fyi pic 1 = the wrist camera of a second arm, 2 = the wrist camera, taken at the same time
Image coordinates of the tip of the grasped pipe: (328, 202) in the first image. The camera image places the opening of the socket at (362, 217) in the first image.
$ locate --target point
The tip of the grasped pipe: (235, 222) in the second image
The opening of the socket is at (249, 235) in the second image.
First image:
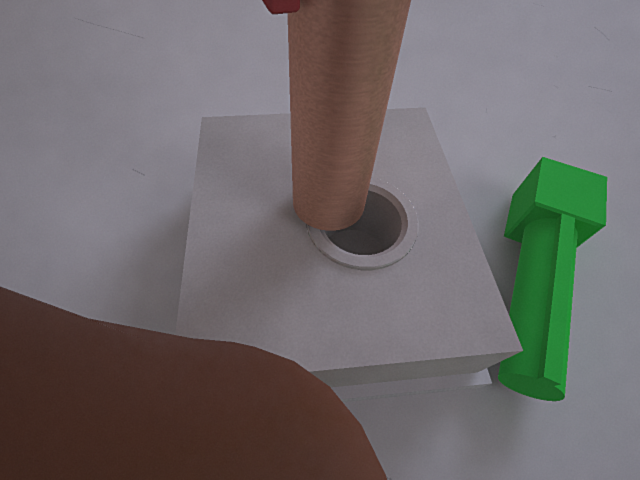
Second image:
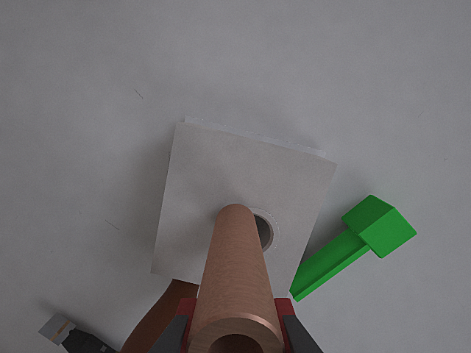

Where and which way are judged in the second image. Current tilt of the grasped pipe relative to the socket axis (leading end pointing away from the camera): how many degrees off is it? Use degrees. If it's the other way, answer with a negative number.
3
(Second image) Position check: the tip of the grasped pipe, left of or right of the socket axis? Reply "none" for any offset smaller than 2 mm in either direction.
Left
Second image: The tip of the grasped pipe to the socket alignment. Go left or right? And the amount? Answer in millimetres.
8.5 mm right
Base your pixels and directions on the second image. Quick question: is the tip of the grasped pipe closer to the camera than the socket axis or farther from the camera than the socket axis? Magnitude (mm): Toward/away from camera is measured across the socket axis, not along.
8.8 mm closer
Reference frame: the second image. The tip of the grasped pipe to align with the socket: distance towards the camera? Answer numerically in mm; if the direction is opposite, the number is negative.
-8.8
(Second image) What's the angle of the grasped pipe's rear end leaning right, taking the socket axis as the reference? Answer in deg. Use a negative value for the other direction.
2
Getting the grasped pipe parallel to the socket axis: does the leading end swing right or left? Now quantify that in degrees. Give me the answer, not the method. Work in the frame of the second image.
2° right
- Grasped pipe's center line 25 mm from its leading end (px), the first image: (334, 141)
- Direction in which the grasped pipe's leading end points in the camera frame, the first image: [-0.04, 0.59, 0.81]
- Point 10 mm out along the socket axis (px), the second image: (249, 244)
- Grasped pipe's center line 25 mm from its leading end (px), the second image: (235, 243)
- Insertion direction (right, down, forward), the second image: [0.04, -0.25, 0.97]
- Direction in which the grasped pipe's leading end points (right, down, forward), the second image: [0.00, -0.19, 0.98]
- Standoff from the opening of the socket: 0.9 mm
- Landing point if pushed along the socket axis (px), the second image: (235, 221)
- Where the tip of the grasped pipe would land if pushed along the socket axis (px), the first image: (328, 203)
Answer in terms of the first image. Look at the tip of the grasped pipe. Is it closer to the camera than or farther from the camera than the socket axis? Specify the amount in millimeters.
3.6 mm farther
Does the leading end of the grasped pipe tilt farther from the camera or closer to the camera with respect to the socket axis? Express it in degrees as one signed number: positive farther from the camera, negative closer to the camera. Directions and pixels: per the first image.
-4
